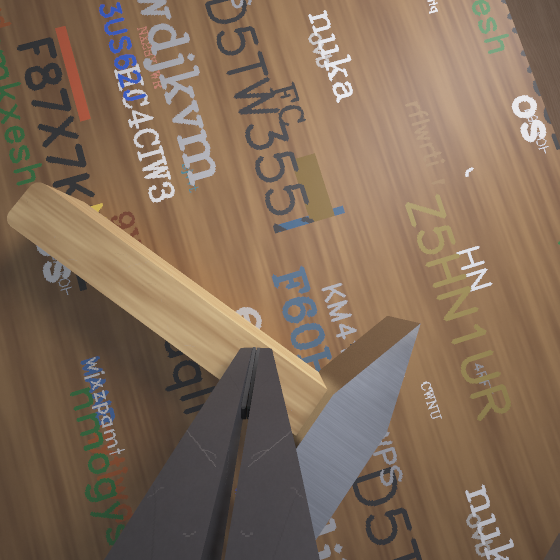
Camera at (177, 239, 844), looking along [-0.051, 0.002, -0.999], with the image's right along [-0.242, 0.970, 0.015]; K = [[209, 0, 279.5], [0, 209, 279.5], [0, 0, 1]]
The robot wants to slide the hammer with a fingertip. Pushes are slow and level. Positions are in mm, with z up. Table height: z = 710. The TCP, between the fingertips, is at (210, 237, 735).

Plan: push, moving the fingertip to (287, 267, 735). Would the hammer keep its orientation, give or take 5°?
No.
